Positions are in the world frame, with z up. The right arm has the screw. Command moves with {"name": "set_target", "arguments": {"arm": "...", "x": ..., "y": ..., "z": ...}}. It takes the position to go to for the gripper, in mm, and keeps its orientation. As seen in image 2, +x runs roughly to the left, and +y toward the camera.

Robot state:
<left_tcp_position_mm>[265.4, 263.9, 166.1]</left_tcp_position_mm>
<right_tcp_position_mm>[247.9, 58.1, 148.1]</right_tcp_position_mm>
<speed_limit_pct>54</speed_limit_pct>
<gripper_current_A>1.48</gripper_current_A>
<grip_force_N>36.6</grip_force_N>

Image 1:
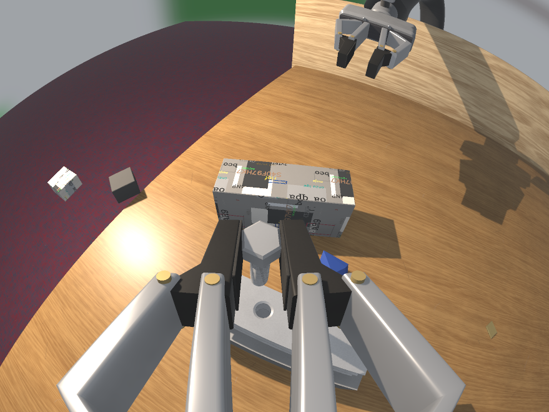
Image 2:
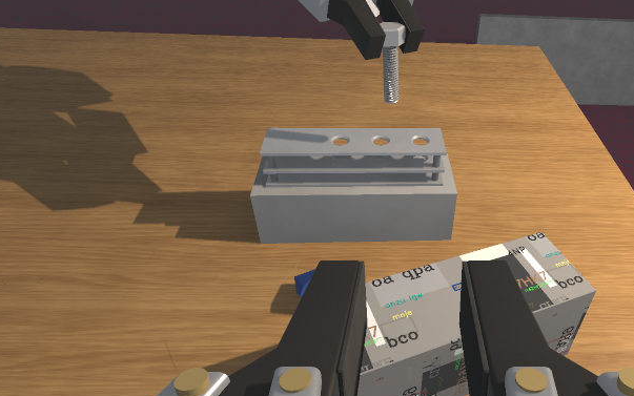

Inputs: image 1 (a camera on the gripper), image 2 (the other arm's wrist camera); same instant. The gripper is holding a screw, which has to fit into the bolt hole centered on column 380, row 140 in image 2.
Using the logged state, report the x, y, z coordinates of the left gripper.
[265.4, 263.9, 166.1]
